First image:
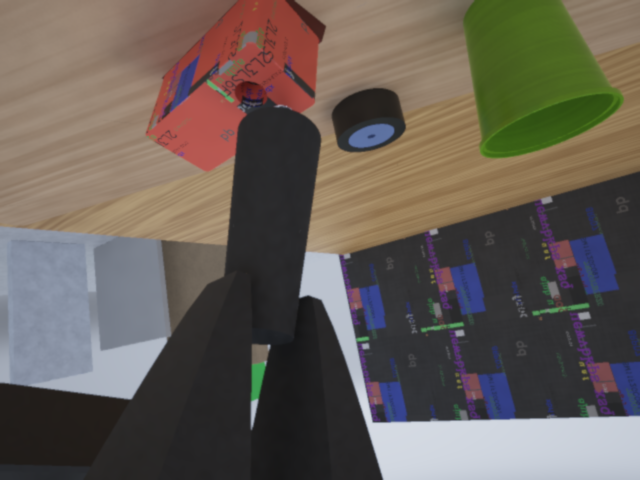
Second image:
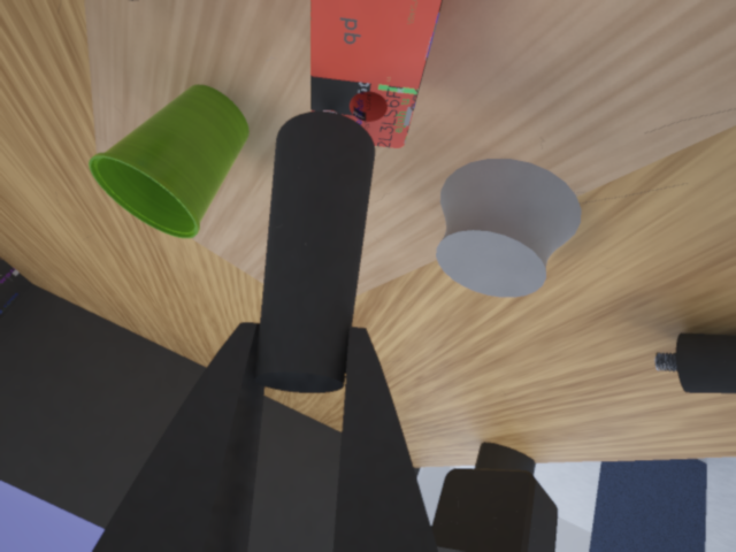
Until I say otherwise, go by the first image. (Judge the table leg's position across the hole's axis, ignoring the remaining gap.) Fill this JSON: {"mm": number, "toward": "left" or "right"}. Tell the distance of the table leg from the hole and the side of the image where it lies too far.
{"mm": 12.0, "toward": "right"}

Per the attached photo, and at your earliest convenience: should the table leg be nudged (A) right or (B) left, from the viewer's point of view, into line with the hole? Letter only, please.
B

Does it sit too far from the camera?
Yes.
